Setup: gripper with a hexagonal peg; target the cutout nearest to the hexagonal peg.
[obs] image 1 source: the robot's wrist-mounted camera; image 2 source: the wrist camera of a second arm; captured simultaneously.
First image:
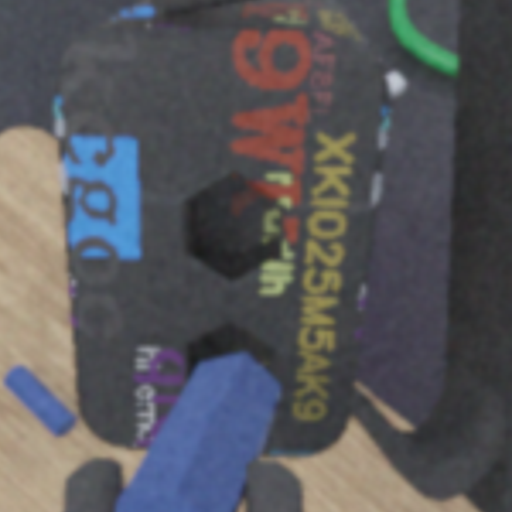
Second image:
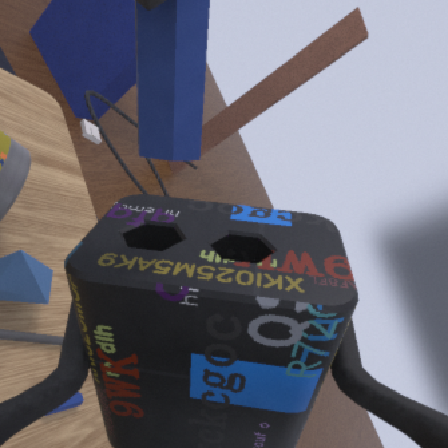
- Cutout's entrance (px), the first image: [228, 371]
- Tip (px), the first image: [235, 396]
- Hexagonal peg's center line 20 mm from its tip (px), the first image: [188, 494]
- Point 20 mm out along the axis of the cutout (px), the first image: [218, 453]
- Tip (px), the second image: [168, 156]
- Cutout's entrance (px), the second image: [152, 234]
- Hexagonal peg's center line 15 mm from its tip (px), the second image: [170, 28]
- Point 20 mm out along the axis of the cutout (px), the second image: [145, 106]
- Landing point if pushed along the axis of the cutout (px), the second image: [170, 240]
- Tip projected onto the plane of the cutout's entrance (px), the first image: [240, 343]
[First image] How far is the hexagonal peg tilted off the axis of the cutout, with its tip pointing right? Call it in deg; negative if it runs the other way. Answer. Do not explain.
+9.2
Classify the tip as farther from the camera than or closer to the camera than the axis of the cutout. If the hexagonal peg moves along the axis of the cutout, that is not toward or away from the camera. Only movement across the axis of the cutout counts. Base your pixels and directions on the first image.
Closer
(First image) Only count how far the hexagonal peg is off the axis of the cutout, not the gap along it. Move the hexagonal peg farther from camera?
Yes
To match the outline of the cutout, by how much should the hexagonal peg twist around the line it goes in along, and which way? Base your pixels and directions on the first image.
Anticlockwise, 9.7°.
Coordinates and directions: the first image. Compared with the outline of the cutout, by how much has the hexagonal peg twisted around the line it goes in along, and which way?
Clockwise, 9.7°.
